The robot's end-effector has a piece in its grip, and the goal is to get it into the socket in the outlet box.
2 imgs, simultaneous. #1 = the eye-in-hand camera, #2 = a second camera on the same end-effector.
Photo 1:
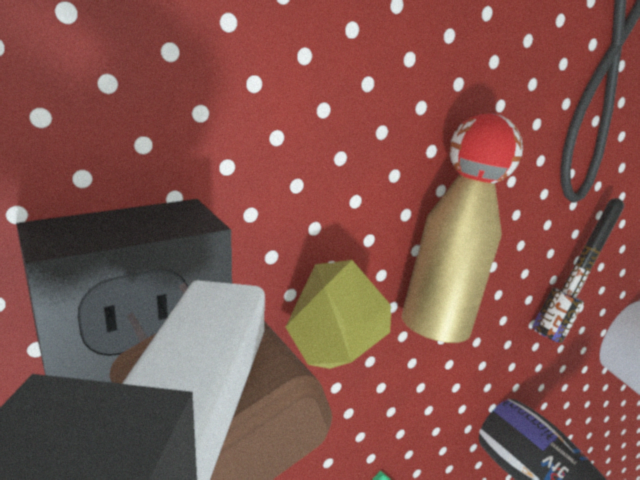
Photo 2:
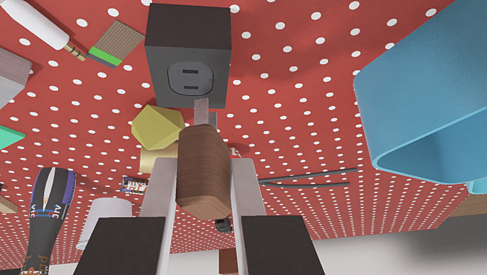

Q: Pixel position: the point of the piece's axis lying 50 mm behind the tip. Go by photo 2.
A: [205, 208]
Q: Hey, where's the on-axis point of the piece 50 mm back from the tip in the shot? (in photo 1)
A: [252, 454]
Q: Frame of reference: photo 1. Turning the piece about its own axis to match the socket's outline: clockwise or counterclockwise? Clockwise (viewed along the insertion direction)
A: clockwise
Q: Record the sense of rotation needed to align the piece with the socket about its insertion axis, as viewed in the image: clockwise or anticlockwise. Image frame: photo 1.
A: clockwise
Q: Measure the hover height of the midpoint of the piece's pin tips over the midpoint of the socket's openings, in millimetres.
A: 13.2 mm
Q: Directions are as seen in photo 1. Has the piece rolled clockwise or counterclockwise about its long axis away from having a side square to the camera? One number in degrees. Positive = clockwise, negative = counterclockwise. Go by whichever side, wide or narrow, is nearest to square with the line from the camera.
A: +2.1
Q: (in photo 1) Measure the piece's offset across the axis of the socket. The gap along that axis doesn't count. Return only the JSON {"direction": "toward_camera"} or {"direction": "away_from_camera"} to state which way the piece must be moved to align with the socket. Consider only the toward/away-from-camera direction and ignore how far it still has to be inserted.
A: {"direction": "away_from_camera"}
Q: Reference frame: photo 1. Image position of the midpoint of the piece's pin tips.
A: [161, 308]
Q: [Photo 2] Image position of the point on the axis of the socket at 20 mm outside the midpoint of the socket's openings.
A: [189, 114]
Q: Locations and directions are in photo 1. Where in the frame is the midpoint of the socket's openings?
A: [137, 312]
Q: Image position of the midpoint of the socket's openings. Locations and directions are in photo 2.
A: [190, 79]
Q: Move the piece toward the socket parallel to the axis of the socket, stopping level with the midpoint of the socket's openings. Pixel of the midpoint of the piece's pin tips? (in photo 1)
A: [145, 283]
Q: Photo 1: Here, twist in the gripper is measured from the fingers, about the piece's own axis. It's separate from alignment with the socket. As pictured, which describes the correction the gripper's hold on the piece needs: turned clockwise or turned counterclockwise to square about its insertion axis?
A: It needs to be turned clockwise.
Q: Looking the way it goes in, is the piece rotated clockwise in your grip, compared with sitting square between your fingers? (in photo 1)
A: No
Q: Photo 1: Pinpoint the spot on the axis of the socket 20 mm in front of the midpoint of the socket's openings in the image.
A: [159, 355]
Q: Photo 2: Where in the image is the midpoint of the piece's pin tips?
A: [206, 106]
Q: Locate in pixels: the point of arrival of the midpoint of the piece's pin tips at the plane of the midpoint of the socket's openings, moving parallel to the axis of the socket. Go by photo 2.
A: [206, 83]
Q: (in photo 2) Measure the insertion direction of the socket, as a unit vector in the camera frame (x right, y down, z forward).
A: [-0.04, -0.89, 0.46]
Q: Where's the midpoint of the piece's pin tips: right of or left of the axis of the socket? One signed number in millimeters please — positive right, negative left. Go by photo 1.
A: +5.3
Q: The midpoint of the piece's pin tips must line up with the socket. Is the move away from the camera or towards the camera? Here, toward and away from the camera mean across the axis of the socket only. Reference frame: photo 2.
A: towards
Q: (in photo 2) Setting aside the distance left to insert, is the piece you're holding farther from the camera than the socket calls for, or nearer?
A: Farther
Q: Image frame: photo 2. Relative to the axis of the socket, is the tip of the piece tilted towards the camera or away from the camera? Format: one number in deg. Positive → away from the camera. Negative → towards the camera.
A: 0.0
